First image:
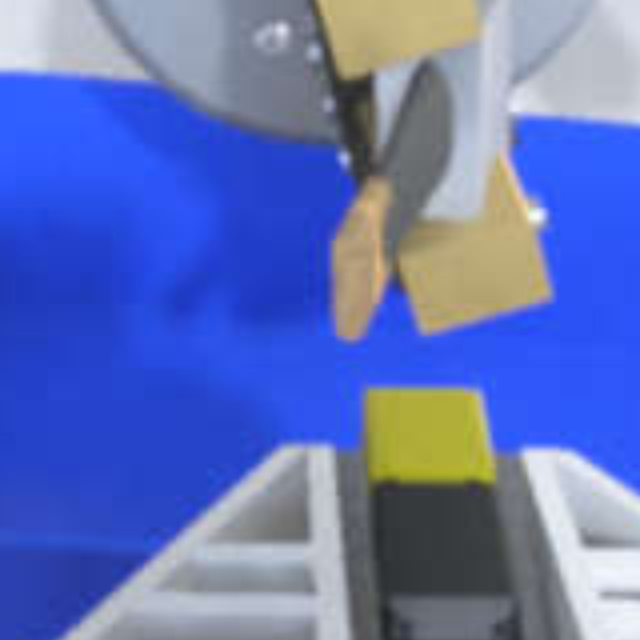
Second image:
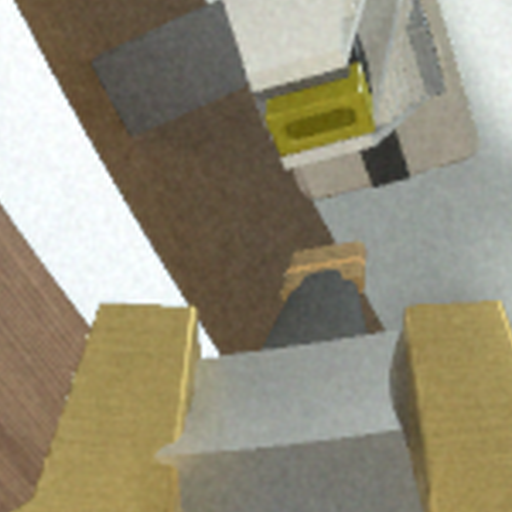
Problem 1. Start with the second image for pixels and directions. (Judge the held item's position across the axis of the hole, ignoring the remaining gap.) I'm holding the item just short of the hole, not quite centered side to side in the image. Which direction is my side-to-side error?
Rightward.
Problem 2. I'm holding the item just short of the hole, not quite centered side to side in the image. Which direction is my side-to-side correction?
Leftward.
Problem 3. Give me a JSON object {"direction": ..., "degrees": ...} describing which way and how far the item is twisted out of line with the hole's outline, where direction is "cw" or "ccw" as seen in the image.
{"direction": "cw", "degrees": 5}
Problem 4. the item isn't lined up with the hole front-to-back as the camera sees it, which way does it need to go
forward, toward the camera
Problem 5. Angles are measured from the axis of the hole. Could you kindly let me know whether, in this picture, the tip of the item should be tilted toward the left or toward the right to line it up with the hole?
The tip should be tilted toward the left.
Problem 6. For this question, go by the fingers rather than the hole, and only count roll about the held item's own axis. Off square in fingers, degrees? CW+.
-13°
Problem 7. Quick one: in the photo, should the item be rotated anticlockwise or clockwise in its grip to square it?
It should be rotated clockwise in its grip.
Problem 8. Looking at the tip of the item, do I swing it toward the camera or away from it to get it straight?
Toward
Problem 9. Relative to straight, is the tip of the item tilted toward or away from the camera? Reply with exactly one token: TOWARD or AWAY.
AWAY
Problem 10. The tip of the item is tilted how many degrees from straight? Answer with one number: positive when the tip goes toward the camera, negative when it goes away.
-16°
